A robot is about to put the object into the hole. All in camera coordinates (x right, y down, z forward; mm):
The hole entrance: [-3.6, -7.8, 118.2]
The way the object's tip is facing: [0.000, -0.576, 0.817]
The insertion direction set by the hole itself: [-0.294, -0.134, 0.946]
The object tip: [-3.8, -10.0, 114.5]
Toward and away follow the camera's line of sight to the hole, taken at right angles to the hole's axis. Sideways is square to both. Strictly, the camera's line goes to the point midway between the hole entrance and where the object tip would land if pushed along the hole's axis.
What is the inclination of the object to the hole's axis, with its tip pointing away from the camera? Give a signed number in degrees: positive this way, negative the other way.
9.7
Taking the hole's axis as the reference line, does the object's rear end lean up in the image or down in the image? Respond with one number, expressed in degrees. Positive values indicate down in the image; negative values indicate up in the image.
30.3
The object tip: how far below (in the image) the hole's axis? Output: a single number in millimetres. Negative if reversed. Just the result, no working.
-2.3
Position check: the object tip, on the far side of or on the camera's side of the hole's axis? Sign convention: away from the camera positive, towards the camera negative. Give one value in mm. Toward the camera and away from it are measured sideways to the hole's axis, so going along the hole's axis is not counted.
-1.7
